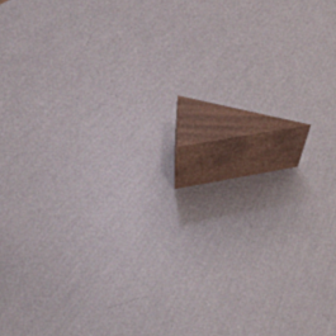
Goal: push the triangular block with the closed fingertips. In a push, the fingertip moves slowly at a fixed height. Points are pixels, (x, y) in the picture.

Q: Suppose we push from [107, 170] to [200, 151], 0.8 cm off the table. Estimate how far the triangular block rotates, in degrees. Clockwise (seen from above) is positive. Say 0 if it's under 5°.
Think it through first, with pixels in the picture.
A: In the picture, it goes mostly right.
The center of mass is at [218, 142]. Projected to the push's height, it's at [217, 149].
The push's line passes through the center of mass.
Pushing right, through the center of mass, slides it with almost no turn.
Answer: 0
